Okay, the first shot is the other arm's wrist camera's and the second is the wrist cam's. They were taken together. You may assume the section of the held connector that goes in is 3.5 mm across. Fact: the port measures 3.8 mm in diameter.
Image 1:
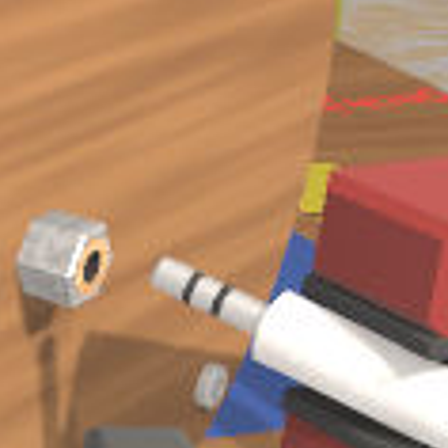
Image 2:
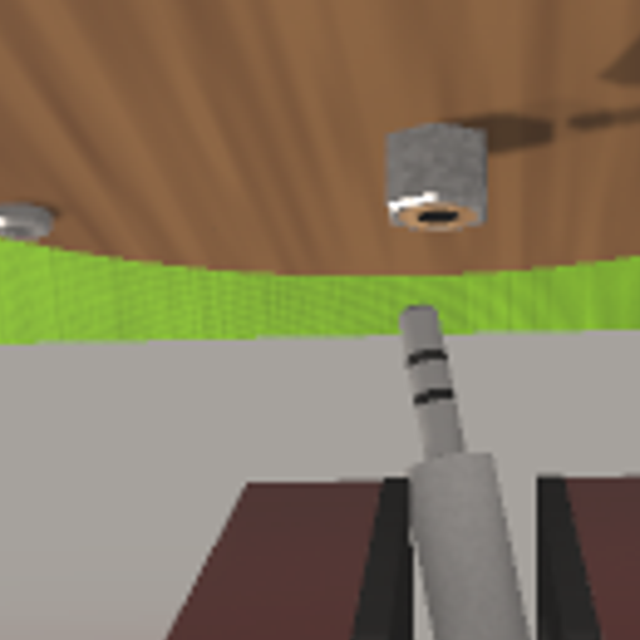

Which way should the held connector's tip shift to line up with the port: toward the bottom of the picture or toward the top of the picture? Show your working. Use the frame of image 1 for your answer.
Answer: Tip at (157, 269), port at (92, 266)
Gap along the axis ≈ 8.1 mm
Pushed straight in, it lands at (91, 250)
Its miss has a component of 15.2 px toward the top of the picture
Scale that way ≈ 9.34 px/mm
Offset = 15.2 / 9.34 = 1.6 mm
So: Down
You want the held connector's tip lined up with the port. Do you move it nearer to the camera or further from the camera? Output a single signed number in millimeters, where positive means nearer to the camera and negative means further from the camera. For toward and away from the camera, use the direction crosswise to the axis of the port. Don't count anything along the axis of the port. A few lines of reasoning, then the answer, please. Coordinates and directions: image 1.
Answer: Image 1: tip at (157, 269), port at (92, 266)
Image 2: tip at (416, 308), port at (438, 216)
Let g be the gap along the axis, d the offset away from image 1's camera, and s the offset downward in image 1
s ≈ -1.6 mm
In image 1 it looks 6.7 mm out along the axis: 0.9 g + 0.44 d = 6.7
In image 2 it looks 7.8 mm out along the axis: 0.95 g - 0.3 d + 0.11 s = 7.8
Solving: g = 8.0 mm, d = -1.2 mm
So: -1.2
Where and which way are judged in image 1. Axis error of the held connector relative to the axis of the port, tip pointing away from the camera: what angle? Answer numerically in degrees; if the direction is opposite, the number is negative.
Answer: -5
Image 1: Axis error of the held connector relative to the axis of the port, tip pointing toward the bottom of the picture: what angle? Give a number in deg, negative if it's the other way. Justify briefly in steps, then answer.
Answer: Tip at (157, 269)
30 mm back along its center line: (410, 392)
If it were straight, that would be at (422, 346)
The difference has a component of 47.8 px toward the bottom of the picture
At about 10.1 px/mm, that's 47.8 / 10.1 = 4.7 mm
Its tail end leans asin(4.7 / 30) = 9° that way, so its tip points toward the top of the picture
So: -9
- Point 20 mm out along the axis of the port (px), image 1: (258, 315)
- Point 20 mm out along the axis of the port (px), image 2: (441, 443)
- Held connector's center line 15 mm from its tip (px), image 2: (449, 476)
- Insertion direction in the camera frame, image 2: [-0.02, -0.98, 0.19]
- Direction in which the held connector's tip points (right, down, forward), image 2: [-0.20, -0.96, 0.21]
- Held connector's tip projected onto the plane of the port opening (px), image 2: (415, 219)
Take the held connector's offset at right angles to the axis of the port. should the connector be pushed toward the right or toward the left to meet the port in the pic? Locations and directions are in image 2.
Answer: toward the right
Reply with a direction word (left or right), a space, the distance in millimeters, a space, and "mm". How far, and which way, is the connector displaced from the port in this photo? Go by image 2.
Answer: left 2.0 mm
